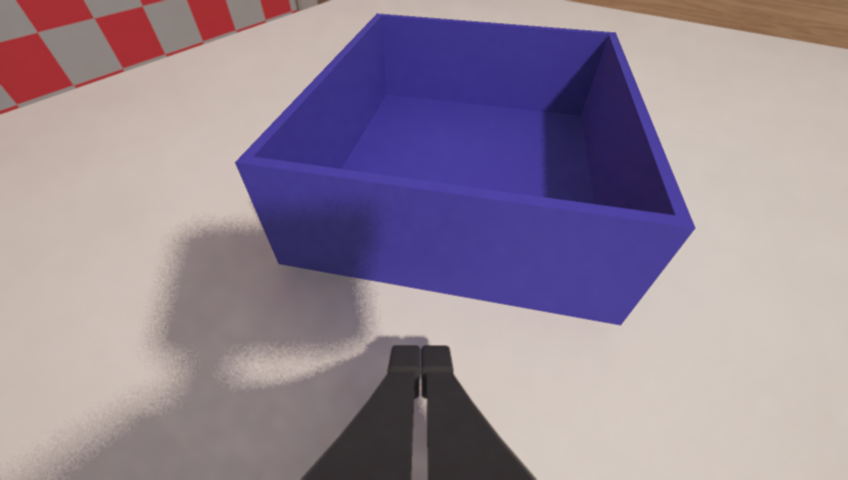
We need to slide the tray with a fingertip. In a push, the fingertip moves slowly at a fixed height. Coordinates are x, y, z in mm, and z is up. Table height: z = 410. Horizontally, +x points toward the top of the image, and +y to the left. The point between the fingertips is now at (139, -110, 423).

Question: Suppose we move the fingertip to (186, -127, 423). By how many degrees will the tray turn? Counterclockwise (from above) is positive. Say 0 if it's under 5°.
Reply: 0
